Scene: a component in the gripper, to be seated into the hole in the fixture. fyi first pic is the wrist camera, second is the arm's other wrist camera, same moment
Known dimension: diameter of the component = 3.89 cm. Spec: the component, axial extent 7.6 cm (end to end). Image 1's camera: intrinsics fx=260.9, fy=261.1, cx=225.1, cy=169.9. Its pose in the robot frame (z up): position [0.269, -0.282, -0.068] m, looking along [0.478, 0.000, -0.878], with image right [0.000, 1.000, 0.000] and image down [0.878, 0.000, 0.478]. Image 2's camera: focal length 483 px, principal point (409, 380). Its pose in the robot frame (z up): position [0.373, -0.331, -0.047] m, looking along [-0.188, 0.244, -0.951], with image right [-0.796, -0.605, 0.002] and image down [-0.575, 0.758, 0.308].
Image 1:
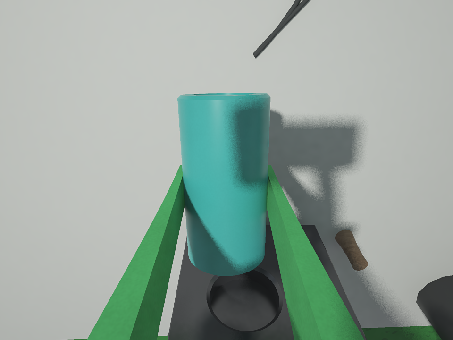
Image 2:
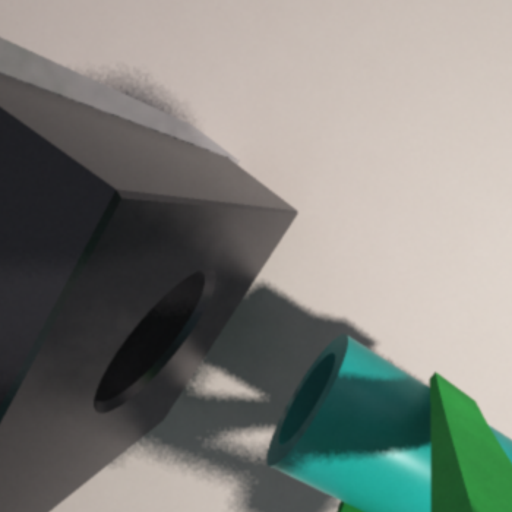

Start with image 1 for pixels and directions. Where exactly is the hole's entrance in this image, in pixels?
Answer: (244, 293)

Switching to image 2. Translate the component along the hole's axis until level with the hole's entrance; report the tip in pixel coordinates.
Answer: (176, 309)

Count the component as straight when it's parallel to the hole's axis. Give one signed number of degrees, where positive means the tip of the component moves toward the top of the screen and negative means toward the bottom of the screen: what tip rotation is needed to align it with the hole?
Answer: 5.2

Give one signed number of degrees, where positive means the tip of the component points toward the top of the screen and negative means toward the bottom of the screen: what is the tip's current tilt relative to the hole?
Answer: -5.2

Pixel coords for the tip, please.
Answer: (306, 397)

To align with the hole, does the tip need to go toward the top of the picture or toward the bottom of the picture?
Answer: Down

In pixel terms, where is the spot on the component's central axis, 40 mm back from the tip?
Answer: (426, 464)

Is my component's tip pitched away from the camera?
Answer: No.

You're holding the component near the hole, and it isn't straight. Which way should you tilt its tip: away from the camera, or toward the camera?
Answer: away

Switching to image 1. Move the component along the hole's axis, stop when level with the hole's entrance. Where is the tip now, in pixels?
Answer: (226, 297)

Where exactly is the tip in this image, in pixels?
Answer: (226, 249)

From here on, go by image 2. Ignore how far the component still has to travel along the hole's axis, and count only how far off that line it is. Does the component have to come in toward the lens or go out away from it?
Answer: out

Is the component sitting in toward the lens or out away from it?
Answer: in

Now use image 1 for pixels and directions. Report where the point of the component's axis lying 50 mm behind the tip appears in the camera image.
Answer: (224, 154)

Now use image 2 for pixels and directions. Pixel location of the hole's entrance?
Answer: (160, 340)

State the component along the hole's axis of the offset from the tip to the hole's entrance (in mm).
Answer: 38.2 mm

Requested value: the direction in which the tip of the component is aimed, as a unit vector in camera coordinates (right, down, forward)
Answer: [-0.79, -0.50, -0.36]

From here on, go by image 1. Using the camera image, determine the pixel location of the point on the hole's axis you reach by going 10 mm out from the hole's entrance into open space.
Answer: (245, 282)
